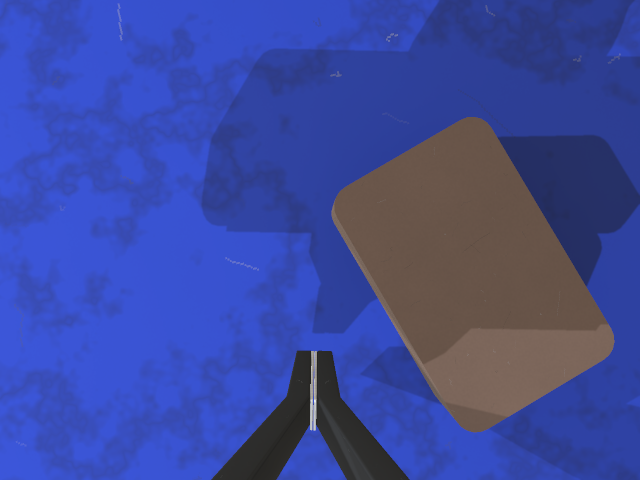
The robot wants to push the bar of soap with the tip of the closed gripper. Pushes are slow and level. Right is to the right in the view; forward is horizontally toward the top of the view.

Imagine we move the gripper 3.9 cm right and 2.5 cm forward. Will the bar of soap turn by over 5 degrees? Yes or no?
No
